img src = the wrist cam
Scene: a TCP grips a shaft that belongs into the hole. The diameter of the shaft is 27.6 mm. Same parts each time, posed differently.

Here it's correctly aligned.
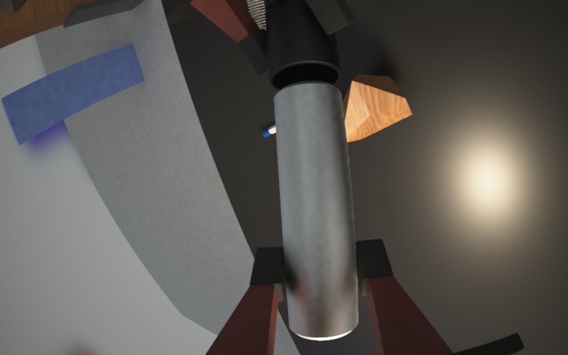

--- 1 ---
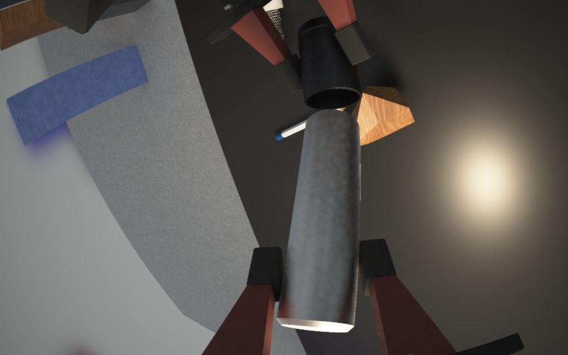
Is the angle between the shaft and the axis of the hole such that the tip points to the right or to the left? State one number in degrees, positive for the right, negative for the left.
6
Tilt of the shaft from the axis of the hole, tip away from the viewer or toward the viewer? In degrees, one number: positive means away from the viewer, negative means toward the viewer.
28
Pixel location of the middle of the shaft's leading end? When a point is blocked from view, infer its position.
(332, 126)
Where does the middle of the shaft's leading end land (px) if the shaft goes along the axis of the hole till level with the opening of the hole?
(329, 100)

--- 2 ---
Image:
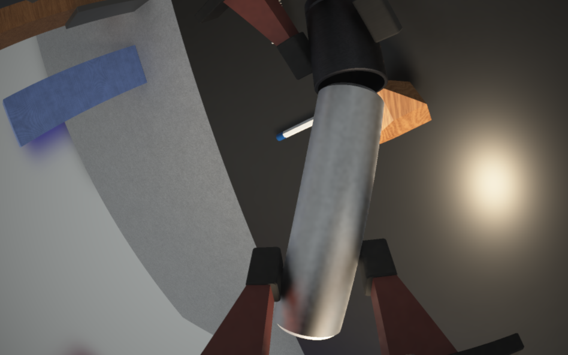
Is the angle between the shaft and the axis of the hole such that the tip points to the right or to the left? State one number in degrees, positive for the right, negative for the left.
15
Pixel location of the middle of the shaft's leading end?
(351, 95)
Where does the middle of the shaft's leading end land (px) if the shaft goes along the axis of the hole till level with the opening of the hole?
(350, 88)

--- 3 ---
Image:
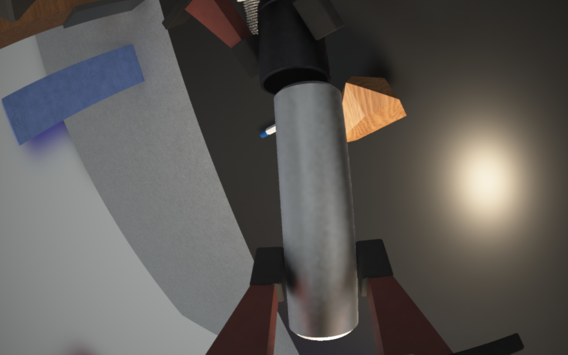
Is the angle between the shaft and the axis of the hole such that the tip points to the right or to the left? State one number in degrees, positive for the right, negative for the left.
0
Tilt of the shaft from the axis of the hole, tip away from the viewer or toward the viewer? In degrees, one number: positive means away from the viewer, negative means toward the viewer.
0
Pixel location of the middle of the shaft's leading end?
(307, 93)
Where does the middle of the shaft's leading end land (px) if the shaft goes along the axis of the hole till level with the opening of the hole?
(305, 78)

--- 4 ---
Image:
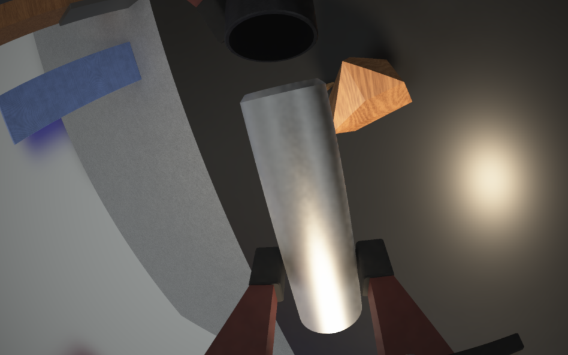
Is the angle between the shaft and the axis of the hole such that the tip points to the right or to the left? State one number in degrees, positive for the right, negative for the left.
-9
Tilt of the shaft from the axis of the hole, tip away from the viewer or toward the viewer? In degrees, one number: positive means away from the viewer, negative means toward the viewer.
-24
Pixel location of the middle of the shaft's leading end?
(281, 86)
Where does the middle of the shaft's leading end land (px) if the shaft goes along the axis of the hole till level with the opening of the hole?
(278, 44)

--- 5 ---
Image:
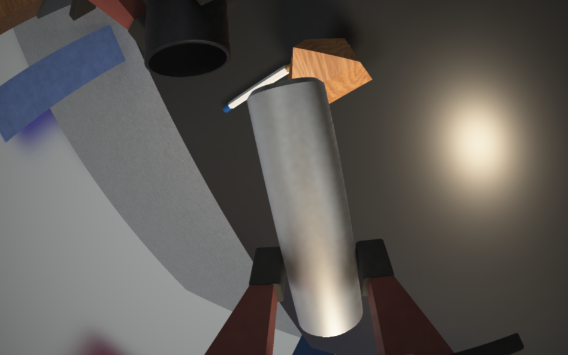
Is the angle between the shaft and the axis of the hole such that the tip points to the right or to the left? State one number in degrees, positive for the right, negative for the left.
-5
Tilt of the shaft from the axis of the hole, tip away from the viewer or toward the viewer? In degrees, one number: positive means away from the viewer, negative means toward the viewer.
-8
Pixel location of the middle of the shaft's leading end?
(284, 86)
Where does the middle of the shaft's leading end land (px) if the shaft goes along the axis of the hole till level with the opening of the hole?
(279, 53)

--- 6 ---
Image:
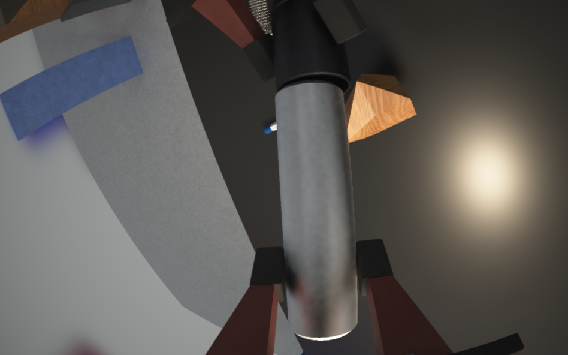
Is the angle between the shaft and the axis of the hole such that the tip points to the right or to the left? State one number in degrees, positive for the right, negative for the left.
1
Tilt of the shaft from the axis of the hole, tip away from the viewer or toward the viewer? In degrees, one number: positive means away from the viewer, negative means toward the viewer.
1
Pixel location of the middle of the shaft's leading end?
(308, 92)
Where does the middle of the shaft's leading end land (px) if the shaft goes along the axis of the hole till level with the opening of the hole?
(308, 90)

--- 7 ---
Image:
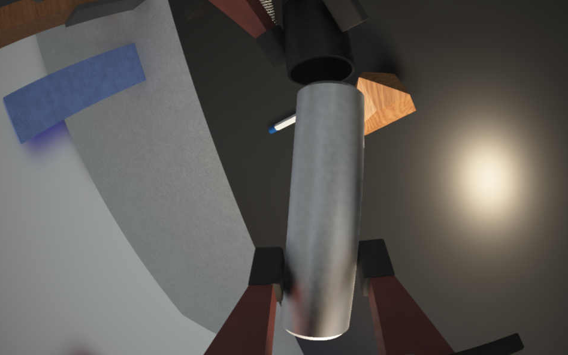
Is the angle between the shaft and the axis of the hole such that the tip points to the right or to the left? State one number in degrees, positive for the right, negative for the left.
8
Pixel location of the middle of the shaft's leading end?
(331, 92)
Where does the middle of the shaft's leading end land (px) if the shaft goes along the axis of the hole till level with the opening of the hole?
(327, 65)
